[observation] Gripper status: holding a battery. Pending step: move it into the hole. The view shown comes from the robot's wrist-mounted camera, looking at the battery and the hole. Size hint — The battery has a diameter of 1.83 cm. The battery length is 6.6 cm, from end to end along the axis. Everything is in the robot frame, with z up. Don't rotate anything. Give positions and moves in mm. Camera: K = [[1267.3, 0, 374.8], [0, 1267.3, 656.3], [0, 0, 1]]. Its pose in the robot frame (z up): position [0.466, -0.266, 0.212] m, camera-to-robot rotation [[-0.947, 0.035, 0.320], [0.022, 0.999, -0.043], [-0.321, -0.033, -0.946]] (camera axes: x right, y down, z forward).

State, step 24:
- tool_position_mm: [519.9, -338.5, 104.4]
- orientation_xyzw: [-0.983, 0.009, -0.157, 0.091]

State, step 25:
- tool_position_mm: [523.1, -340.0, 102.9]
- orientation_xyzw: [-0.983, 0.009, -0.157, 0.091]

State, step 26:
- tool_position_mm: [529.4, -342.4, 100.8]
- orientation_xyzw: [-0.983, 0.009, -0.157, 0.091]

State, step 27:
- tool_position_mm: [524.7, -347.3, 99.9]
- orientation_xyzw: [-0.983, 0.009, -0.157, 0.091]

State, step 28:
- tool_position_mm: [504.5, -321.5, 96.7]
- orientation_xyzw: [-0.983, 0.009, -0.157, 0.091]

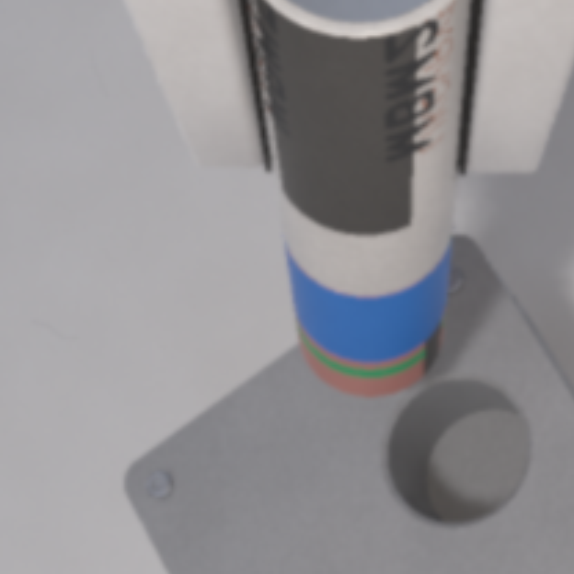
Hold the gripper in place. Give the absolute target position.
[504.5, -321.5, 96.7]
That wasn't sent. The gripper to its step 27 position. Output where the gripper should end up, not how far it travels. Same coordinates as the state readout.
[524.7, -347.3, 99.9]
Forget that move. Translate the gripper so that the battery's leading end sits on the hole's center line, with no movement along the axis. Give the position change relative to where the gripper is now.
[-7.1, 13.4, 0.0]
